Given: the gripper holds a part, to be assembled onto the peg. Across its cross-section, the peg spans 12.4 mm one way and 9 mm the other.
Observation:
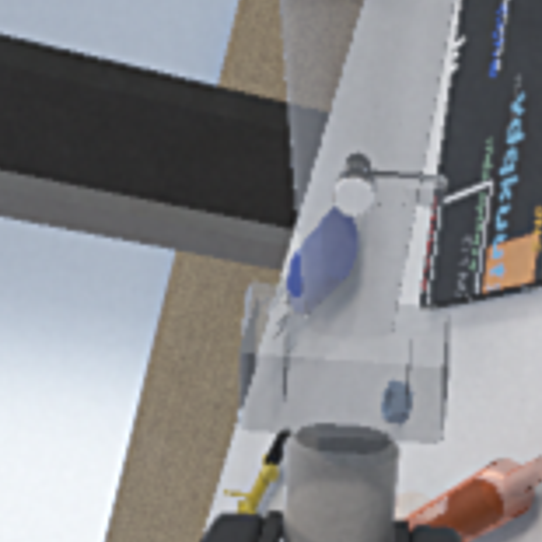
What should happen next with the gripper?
It's lined up and straight, so guide it straight on.
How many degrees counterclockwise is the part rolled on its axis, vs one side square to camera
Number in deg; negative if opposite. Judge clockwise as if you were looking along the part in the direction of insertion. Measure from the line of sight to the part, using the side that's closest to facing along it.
-2
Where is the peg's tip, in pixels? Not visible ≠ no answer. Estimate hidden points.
(343, 438)
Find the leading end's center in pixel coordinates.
(345, 403)
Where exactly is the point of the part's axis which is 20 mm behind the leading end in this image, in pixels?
(355, 220)
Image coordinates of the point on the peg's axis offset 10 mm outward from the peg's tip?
(348, 352)
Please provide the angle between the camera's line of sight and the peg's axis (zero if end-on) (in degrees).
64
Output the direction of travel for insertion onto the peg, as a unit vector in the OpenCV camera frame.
[-0.08, 0.90, 0.44]
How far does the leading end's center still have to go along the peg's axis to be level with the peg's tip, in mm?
4 mm
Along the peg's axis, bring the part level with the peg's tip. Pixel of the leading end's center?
(343, 438)
